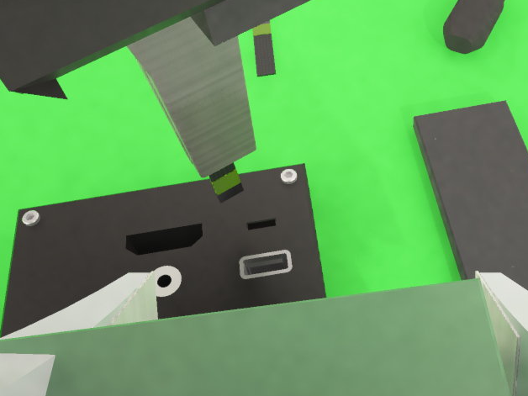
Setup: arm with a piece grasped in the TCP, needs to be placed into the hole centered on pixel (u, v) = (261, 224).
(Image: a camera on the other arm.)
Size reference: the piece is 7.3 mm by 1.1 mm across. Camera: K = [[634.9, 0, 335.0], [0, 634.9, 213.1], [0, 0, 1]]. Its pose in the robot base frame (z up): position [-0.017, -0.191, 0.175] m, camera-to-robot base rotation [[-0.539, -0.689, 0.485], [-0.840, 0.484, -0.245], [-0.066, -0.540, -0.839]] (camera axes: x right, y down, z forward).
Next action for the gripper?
Roll the piece 25° clockwise, as seen from its top. Move the piece 5.5 mm to the right and 2.9 mm toward the viewer. Then guide it straight in.
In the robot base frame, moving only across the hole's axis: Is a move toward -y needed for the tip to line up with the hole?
Yes
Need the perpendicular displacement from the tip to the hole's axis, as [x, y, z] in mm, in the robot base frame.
[-4.1, -4.7, 0.0]
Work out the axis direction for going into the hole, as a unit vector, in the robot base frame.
[0.00, 0.00, -1.00]
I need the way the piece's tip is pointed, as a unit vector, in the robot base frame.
[0.00, -0.02, -1.00]
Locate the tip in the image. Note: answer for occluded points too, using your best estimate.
(231, 195)
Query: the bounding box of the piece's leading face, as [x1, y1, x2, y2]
[219, 187, 243, 203]
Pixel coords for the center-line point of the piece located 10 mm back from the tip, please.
(223, 174)
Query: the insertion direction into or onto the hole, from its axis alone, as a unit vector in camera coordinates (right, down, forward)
[0.07, 0.54, 0.84]
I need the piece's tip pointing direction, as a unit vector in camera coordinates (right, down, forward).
[0.08, 0.53, 0.85]
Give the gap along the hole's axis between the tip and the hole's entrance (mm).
14.2 mm
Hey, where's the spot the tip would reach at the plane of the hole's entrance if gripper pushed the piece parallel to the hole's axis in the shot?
(241, 222)
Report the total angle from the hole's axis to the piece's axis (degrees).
1°
